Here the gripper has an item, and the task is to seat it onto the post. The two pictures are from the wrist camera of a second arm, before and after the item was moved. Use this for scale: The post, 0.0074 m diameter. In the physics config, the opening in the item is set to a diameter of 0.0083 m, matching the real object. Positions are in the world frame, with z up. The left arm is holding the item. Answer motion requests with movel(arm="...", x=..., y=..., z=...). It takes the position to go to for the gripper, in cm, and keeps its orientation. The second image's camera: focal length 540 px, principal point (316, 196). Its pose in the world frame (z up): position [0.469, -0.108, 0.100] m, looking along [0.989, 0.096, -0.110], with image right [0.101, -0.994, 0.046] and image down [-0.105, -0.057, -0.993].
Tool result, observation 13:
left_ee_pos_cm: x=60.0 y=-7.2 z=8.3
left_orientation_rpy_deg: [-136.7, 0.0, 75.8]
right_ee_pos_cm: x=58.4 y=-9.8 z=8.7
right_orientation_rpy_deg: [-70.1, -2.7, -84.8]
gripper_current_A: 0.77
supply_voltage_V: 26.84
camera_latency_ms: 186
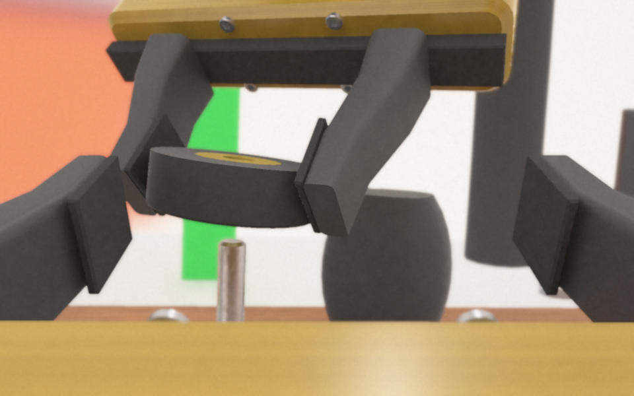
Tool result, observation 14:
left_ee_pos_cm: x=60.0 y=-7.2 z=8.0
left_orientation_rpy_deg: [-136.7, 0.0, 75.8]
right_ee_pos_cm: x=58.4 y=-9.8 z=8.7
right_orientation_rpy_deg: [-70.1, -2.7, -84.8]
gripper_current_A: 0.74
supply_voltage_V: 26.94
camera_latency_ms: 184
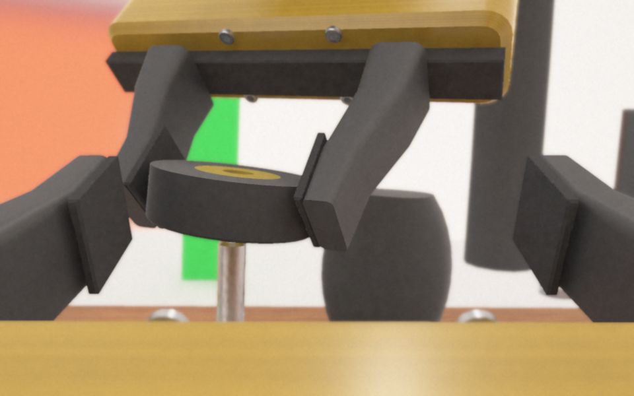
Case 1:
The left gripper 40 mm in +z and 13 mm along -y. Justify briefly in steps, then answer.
Now at x=60.0 y=-7.2 z=8.0
Move by x=0.0 y=-1.3 z=4.0
x: 60.0 + 0.0 = 60.0
y: -7.2 - 1.3 = -8.5
z: 8.0 + 4.0 = 12.0
So: movel(arm="left", x=60.0, y=-8.5, z=12.0)

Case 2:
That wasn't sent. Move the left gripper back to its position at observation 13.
movel(arm="left", x=60.0, y=-7.2, z=8.3)
